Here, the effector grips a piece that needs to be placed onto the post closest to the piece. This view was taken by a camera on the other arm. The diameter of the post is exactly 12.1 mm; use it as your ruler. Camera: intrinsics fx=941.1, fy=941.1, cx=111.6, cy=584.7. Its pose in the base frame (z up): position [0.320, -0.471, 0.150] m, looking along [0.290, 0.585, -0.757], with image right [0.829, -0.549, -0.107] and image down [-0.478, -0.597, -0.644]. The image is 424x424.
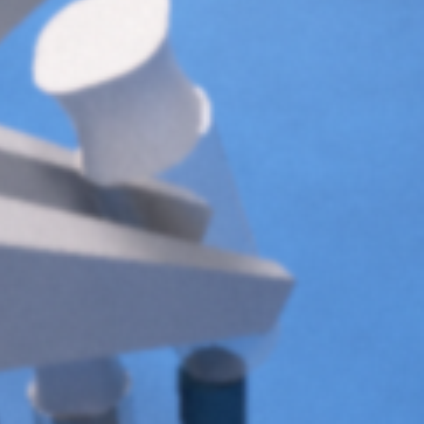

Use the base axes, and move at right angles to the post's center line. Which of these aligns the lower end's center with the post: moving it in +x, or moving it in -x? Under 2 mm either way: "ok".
-x

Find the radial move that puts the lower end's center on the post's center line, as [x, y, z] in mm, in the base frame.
[-2.7, 1.4, 0.0]

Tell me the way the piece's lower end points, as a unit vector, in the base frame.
[0.35, 0.03, -0.94]

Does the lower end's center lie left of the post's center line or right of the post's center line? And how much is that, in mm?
right, 3 mm

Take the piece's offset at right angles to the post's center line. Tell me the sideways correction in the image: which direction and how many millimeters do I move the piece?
Left, 3 mm

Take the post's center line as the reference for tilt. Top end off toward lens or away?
toward

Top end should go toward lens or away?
away

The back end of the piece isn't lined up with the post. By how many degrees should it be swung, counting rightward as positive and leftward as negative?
+15.0°

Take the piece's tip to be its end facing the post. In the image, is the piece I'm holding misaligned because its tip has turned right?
Yes

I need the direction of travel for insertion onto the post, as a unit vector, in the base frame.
[0.00, 0.00, -1.00]

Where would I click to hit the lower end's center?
(228, 340)

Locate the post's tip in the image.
(211, 360)

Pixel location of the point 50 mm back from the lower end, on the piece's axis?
(119, 83)

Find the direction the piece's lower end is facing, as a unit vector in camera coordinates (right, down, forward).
[0.37, 0.42, 0.83]

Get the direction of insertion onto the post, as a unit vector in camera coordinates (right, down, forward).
[0.11, 0.64, 0.76]

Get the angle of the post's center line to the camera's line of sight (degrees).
53.5°

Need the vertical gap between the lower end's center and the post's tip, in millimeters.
3 mm

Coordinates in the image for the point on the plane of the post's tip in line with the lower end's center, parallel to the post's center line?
(228, 357)

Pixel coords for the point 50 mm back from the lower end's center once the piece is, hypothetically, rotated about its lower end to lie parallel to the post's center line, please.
(223, 9)
